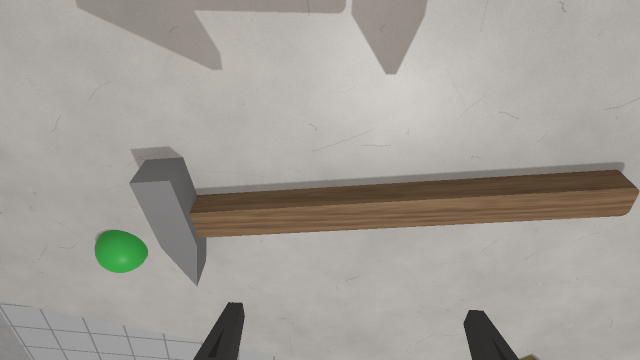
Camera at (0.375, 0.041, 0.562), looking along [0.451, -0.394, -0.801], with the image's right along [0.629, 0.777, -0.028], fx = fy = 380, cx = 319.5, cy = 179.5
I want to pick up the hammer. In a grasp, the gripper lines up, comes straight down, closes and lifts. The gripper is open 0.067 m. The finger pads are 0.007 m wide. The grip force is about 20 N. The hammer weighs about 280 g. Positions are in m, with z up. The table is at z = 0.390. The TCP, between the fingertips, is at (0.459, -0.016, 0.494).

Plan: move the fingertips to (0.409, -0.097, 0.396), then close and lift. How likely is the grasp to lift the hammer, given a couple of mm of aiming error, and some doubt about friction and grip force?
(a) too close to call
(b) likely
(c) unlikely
a

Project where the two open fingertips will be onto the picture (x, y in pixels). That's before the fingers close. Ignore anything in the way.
(105, 160) and (230, 163)

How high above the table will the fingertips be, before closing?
0.006 m

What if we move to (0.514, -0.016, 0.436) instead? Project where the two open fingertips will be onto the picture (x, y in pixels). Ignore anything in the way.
(346, 260) and (484, 265)

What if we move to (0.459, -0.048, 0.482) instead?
(188, 311) and (374, 317)

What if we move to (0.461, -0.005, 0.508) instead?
(267, 344) and (523, 353)
